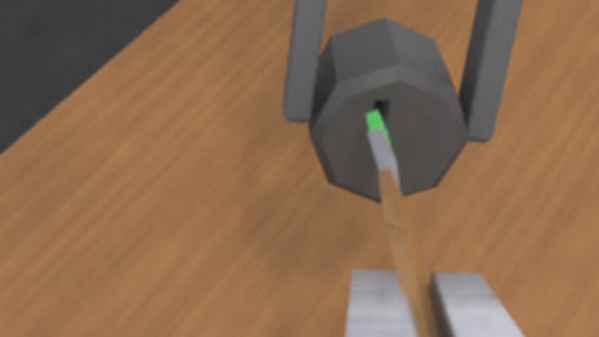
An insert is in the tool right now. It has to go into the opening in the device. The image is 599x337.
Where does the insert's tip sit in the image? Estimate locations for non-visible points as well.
(376, 120)
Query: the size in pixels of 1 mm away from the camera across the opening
4.2
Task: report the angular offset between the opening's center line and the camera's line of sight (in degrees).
29°
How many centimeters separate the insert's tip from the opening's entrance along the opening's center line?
0.45 cm
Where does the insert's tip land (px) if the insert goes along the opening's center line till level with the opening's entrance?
(373, 110)
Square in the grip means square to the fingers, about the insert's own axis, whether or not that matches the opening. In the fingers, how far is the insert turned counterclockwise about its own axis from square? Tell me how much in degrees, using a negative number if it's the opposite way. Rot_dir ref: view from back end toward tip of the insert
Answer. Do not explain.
28
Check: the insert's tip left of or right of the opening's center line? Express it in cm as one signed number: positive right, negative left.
-0.12
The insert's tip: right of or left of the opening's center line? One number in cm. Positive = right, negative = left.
-0.12
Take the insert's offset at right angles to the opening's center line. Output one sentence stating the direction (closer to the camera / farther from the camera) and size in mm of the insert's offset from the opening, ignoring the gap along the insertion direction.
The insert is 1.2 mm closer to the camera.
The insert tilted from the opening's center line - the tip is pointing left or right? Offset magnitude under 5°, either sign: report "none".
none
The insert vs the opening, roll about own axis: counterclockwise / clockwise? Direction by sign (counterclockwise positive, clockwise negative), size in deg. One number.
28
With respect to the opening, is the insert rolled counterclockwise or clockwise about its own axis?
counterclockwise
